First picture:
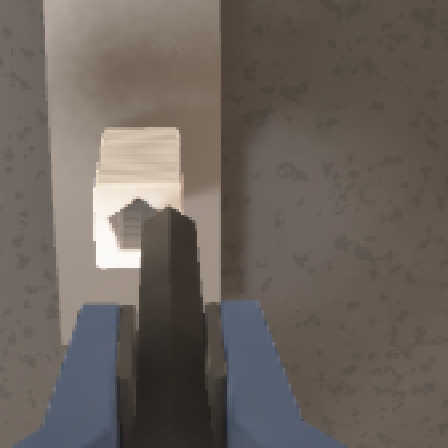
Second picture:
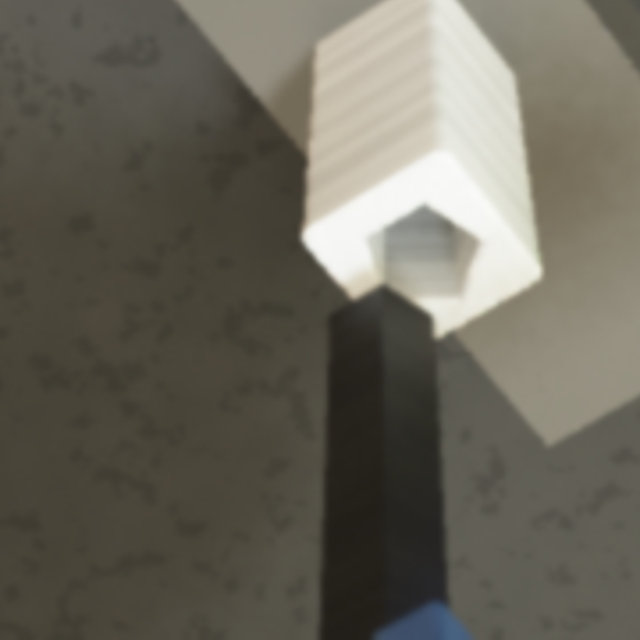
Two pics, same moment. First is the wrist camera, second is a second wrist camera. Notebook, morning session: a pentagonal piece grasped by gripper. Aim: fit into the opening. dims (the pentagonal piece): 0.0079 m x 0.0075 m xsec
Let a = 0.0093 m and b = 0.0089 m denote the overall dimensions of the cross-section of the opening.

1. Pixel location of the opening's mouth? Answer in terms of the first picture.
(139, 227)
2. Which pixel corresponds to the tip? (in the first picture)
(169, 230)
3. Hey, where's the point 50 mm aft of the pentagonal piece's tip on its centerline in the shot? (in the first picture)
(172, 419)
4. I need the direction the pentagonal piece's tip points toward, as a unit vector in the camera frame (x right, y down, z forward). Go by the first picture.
[0.01, -0.22, 0.97]
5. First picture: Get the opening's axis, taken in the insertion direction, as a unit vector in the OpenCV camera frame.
[0.00, -0.22, 0.97]
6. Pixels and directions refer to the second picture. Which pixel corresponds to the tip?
(381, 328)
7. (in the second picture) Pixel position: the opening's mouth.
(422, 258)
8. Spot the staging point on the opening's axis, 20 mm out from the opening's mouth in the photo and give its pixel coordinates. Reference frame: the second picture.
(429, 446)
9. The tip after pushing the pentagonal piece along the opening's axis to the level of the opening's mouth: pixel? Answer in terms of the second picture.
(381, 296)
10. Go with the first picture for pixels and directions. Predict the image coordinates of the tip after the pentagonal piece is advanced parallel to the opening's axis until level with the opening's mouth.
(169, 221)
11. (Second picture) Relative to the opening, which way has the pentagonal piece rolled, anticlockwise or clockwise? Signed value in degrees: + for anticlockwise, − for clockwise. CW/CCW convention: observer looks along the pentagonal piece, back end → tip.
+0.4
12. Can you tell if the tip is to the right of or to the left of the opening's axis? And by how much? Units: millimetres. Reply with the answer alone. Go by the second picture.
Left, 3.2 mm
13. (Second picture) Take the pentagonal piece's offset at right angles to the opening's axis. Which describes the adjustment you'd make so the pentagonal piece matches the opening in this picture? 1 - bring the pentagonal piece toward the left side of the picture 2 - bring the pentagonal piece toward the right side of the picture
2
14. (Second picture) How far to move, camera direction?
3.4 mm toward the camera.
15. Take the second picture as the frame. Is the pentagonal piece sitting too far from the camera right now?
Yes
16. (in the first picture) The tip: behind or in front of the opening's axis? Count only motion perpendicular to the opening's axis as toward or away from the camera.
In front
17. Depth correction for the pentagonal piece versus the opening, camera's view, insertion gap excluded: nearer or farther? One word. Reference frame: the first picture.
farther
